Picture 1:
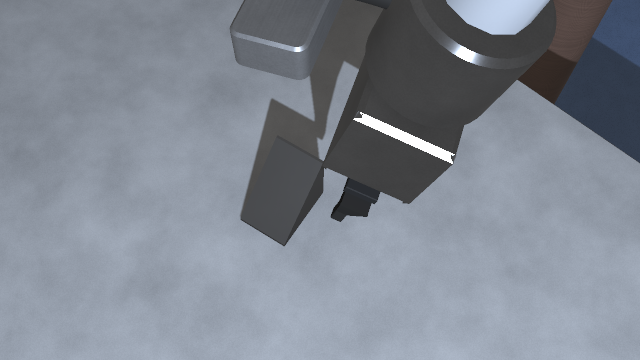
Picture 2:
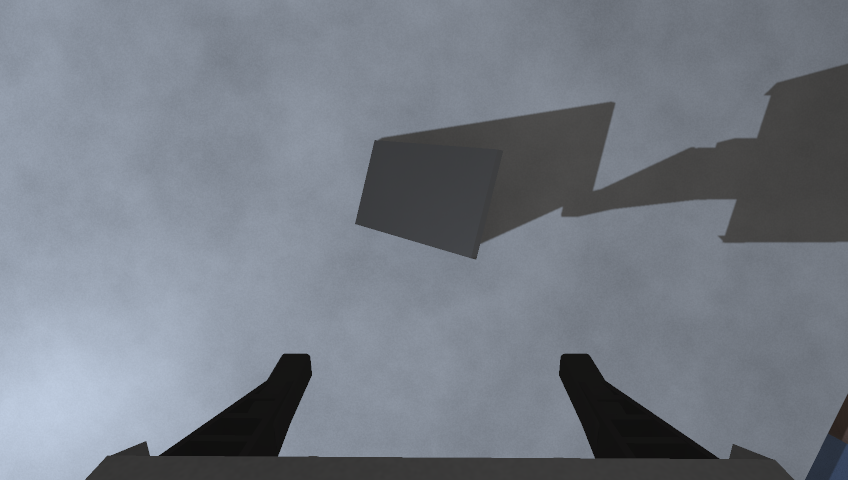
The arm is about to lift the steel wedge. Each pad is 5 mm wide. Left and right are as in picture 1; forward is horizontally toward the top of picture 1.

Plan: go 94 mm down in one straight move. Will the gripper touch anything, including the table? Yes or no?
Yes
